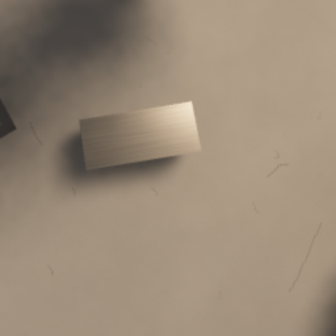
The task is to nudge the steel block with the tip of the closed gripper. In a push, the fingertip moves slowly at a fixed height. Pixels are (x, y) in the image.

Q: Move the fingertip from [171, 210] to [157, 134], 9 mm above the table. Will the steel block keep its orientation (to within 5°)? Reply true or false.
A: false
